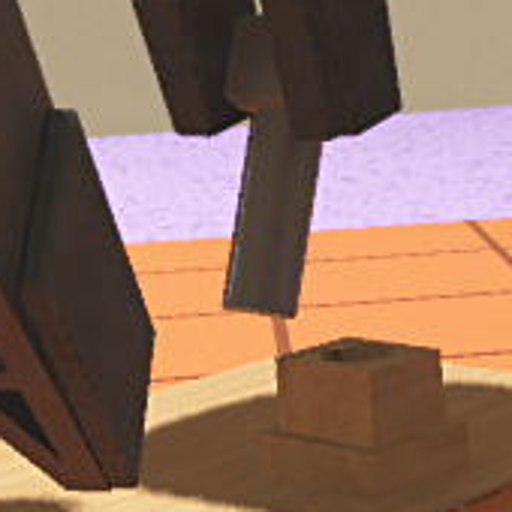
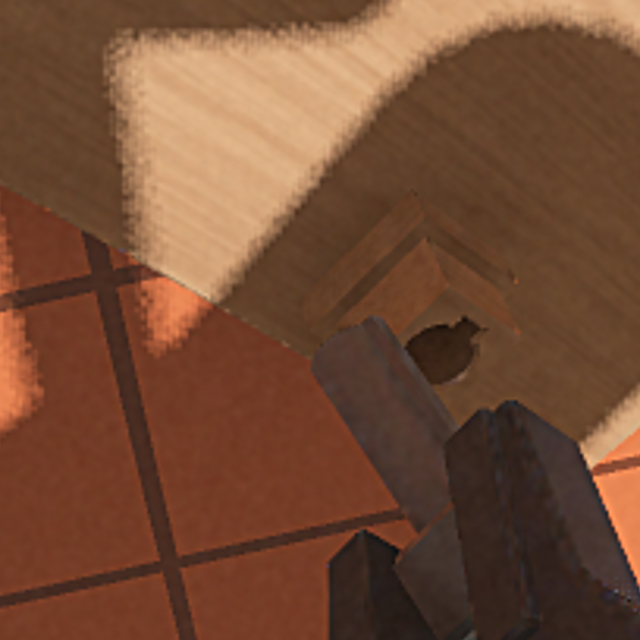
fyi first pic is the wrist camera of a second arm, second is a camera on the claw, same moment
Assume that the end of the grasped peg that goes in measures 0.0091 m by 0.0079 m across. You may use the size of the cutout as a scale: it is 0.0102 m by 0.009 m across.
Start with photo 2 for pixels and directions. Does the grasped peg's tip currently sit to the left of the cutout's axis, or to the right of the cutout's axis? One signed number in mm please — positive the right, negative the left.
-9.1

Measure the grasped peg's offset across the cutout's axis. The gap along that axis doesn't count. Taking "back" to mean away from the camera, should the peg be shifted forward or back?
back

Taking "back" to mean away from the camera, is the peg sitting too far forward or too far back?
too far forward

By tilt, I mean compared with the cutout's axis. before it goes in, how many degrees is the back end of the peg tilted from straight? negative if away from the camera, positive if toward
-17.5°

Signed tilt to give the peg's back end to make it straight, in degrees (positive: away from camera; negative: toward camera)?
-17.5°

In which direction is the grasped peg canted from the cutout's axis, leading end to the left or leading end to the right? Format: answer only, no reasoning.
Left

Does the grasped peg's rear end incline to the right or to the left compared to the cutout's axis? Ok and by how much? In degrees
11.1 deg right
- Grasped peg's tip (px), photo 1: (261, 313)
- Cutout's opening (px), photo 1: (357, 352)
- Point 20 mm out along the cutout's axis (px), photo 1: (346, 187)
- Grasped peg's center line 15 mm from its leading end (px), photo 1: (282, 181)
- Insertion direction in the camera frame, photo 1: [0.04, 0.96, 0.27]
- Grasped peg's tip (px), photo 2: (343, 350)
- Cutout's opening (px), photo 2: (438, 357)
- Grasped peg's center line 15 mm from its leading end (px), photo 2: (419, 463)
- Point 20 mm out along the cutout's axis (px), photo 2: (493, 483)
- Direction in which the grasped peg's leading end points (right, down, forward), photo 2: [-0.47, -0.78, 0.42]
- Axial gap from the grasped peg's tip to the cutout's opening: 8.2 mm
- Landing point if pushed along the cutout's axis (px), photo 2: (324, 301)
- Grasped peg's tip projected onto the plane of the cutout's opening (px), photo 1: (267, 384)
